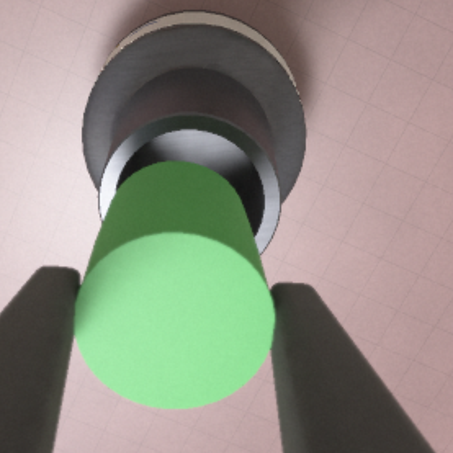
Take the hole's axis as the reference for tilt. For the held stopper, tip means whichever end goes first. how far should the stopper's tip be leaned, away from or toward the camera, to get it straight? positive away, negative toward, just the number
+2°
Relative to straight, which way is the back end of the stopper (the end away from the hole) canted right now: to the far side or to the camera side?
Far side
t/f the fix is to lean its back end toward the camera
true
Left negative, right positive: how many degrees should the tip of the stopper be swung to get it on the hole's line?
2°
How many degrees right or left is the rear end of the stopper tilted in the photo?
2° right.
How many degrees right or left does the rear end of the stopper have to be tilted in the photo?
2° left.
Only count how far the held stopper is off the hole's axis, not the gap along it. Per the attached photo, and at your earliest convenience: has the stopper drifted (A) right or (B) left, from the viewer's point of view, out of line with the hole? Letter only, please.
B
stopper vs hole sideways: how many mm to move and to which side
2 mm, right
